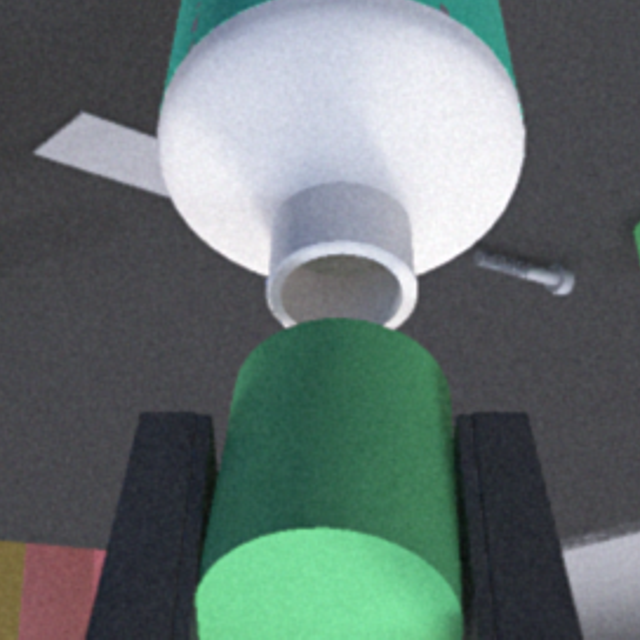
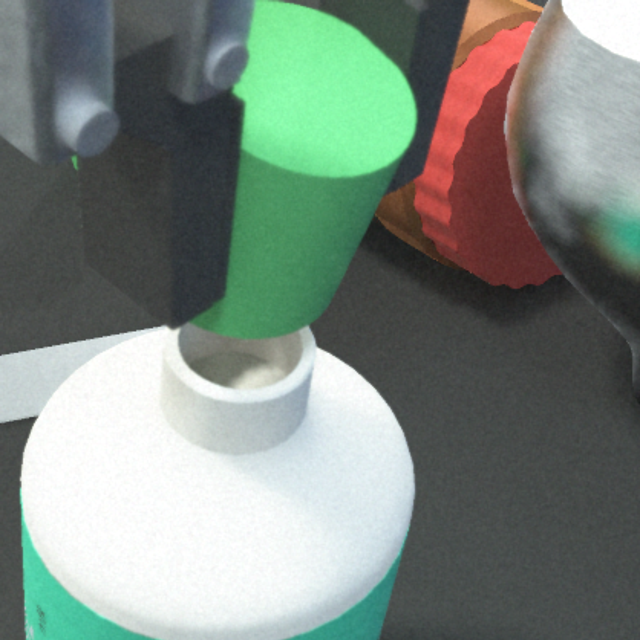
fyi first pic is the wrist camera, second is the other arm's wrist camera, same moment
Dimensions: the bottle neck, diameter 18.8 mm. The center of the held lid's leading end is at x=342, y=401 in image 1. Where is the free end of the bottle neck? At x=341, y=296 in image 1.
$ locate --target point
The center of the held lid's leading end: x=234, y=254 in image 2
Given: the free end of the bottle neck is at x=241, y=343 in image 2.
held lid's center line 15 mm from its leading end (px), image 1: x=335, y=502
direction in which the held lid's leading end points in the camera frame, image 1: [0.05, -0.46, 0.89]
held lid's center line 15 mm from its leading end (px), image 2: x=267, y=174
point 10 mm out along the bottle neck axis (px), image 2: x=247, y=289
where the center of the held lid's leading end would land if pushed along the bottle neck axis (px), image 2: x=226, y=332
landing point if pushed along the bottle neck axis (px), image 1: x=341, y=310
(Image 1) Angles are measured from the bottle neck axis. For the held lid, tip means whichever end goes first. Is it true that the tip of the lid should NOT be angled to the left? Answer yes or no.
no
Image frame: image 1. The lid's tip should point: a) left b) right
a
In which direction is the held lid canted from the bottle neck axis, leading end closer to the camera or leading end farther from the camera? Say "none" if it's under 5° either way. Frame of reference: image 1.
farther
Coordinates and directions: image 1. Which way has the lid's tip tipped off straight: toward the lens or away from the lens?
Away from the lens, by 11°.
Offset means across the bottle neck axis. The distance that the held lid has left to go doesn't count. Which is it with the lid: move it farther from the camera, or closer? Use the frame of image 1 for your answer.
Move it closer to the camera, 2.6 mm.
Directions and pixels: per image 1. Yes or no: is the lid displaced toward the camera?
No
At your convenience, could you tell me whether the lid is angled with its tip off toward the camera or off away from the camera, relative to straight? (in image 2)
Away
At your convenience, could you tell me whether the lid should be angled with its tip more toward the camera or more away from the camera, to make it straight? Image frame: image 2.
Toward
